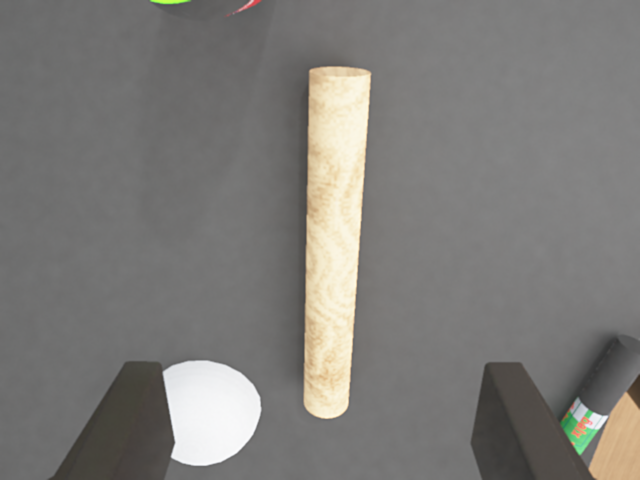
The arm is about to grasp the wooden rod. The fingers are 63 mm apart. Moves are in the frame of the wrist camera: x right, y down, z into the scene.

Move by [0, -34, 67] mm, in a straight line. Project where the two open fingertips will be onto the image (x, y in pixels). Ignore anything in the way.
[229, 238] and [416, 238]

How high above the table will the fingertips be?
55 mm

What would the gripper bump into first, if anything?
Nothing
